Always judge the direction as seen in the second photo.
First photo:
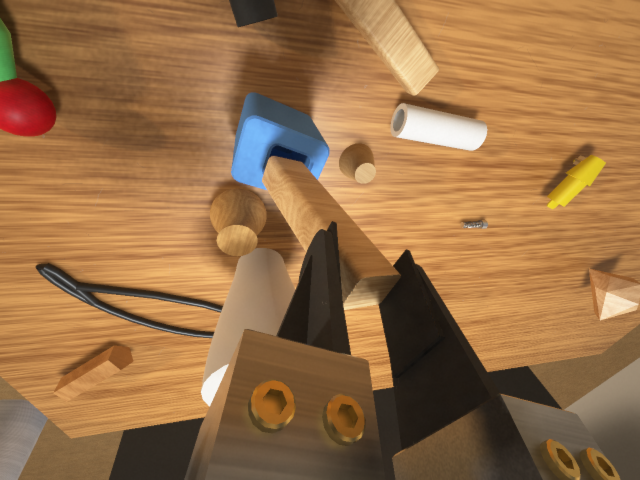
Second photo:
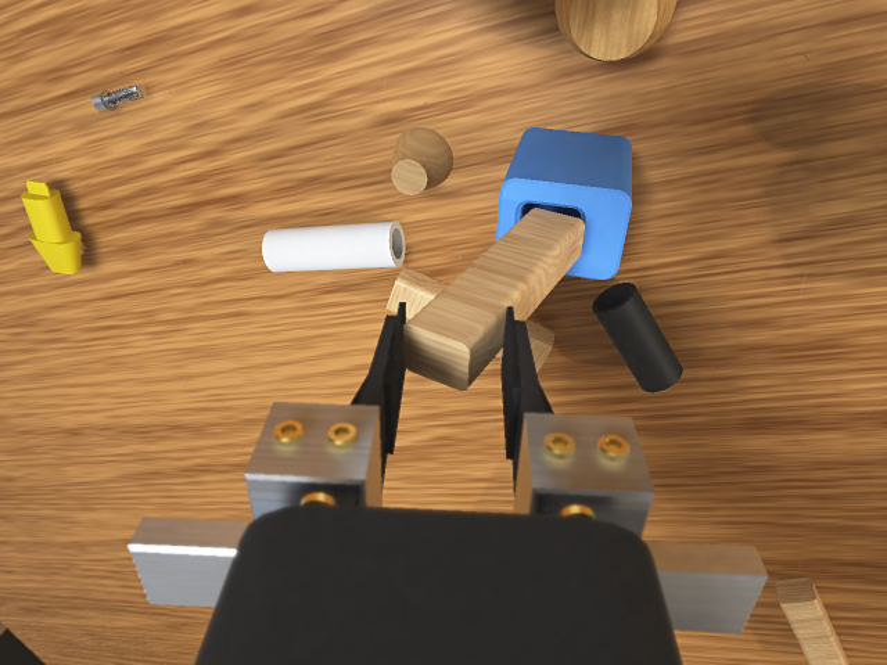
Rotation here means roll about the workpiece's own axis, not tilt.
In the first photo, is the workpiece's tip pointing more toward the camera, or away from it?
Away
